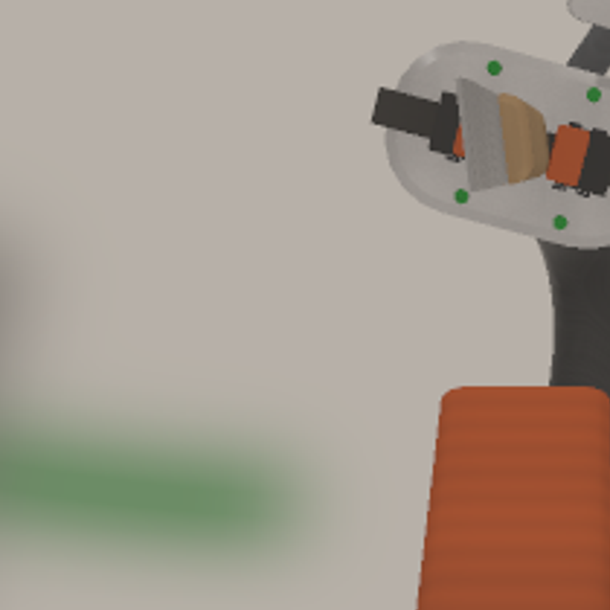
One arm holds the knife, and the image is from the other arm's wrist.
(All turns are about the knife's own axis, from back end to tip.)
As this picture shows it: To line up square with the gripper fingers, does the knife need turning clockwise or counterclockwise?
clockwise
